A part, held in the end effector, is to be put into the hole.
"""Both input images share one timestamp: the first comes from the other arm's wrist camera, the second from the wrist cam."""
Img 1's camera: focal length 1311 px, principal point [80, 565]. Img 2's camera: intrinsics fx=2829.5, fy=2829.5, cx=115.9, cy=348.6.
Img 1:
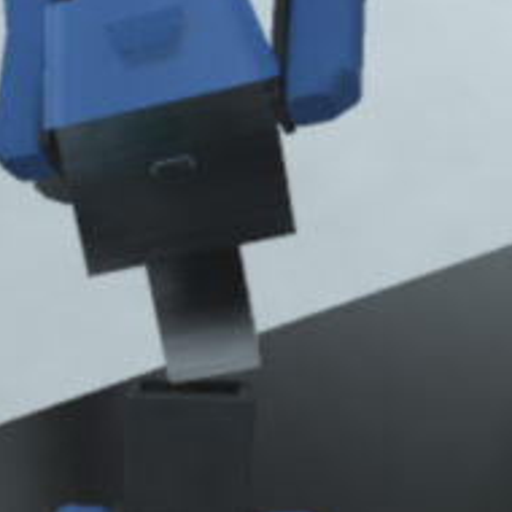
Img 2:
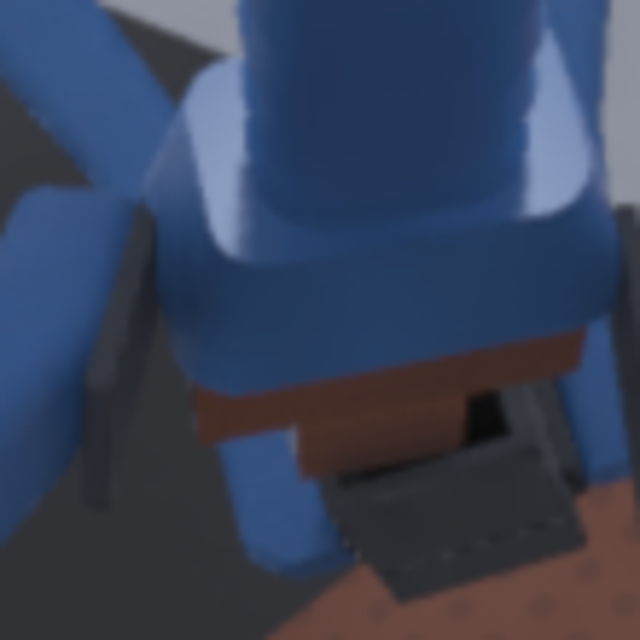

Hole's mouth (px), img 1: [191, 387]
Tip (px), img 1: [215, 370]
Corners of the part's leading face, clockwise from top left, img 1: [174, 374], [259, 358], [259, 366], [172, 383]
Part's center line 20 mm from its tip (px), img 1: [181, 192]
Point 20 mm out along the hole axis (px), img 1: [198, 205]
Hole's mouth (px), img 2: [415, 425]
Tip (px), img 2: [371, 438]
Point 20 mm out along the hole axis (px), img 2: [349, 320]
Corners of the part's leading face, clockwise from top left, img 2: [289, 424], [440, 394], [455, 451], [302, 482]
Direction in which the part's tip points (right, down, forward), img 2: [0.07, 0.40, 0.91]
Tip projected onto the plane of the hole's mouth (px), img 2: [377, 446]
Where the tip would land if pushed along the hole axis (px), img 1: [215, 386]
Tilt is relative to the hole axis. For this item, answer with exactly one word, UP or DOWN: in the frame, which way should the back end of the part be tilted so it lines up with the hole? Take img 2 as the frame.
DOWN
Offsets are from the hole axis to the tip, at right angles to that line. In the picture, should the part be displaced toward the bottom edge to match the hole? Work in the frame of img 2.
No
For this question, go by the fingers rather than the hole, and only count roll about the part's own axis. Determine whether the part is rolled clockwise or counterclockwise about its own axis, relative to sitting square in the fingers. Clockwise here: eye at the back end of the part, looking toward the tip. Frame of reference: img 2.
Counterclockwise
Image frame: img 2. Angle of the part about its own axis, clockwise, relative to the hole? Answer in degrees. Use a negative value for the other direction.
+1.9
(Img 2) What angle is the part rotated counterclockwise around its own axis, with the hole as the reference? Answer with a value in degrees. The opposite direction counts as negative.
-1.9
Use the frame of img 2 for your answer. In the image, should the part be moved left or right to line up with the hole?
Right
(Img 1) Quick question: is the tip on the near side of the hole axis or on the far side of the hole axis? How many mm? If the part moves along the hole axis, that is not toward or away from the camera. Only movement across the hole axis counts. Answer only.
Far side, 0.6 mm
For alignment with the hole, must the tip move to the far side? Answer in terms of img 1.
No
